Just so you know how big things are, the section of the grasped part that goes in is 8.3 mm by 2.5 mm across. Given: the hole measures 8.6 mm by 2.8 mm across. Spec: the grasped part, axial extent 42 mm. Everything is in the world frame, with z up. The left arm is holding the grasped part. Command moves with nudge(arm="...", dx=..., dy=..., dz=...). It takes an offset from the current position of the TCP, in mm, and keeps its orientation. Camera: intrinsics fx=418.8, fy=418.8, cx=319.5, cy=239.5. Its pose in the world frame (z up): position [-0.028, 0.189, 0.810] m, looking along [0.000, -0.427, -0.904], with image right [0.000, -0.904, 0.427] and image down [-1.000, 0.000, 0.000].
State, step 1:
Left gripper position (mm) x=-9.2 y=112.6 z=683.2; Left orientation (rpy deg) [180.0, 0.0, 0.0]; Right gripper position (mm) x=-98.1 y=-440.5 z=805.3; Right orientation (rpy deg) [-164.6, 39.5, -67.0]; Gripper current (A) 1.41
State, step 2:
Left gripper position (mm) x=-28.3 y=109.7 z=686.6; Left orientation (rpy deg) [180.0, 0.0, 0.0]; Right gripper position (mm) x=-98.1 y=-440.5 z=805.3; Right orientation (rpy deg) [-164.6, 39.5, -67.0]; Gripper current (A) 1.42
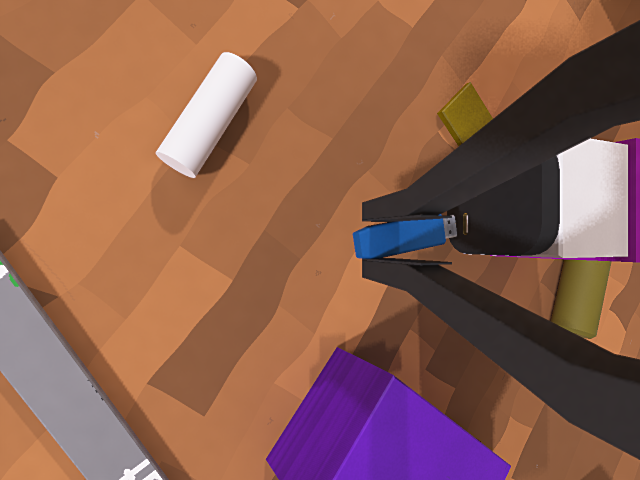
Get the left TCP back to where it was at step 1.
nudge(arm="left", dx=19.1, dy=2.9, dz=-3.4)

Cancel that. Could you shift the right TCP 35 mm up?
nudge(arm="right", dx=0.0, dy=0.0, dz=35.0)
